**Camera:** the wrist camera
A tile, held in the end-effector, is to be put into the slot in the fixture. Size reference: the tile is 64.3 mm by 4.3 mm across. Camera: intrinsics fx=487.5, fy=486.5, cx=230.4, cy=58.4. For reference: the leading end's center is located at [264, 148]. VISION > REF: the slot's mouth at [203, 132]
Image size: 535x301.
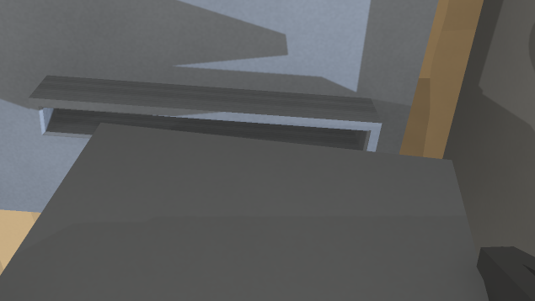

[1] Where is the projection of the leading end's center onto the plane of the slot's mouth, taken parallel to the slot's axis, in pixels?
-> [263, 123]

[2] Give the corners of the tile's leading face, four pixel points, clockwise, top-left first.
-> [101, 121], [451, 159], [446, 177], [104, 138]

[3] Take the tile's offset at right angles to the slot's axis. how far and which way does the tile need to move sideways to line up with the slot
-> 12.0 mm left

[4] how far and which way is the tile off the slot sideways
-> 12.0 mm right

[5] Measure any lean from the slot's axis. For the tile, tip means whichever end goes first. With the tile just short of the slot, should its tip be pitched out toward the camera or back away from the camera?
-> Back away from the camera

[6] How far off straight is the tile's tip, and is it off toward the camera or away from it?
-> 7°, toward the camera

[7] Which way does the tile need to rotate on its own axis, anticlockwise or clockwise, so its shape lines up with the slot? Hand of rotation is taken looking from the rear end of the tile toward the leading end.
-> Clockwise

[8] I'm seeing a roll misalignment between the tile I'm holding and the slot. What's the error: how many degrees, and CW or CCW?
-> 5° CCW

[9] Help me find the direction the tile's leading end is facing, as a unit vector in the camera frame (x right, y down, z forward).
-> [0.19, -0.52, 0.83]

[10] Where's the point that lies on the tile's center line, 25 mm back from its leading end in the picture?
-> [241, 266]

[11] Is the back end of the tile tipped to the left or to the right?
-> left

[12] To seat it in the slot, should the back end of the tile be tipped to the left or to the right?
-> right

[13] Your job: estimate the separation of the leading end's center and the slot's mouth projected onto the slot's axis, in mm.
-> 8.4 mm

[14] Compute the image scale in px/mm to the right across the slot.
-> 4.9

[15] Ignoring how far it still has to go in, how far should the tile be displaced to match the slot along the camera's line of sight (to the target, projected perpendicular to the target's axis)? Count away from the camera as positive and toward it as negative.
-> +3.0 mm

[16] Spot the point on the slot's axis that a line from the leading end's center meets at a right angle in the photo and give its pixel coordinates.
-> [200, 157]
